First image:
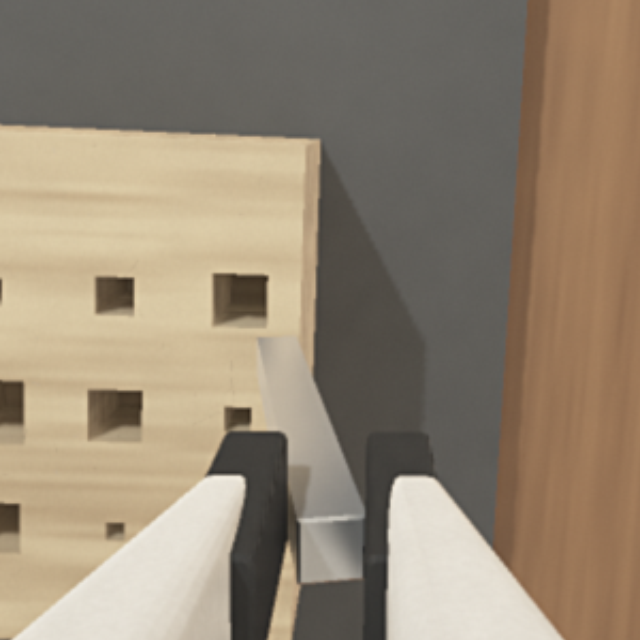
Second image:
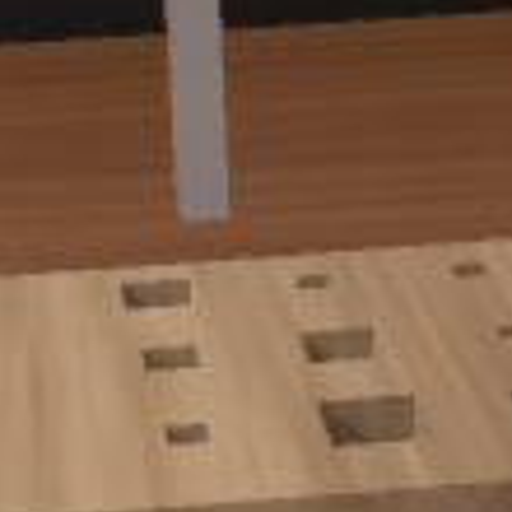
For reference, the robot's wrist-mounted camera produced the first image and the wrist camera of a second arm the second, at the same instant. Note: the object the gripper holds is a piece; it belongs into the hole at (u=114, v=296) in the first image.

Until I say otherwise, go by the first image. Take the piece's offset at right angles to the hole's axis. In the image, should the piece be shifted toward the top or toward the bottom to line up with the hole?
Toward the top
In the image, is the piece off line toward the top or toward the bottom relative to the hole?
Toward the bottom
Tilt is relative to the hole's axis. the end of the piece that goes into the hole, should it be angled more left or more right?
right
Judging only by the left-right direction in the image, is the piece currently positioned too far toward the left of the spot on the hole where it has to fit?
No
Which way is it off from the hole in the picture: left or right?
Right
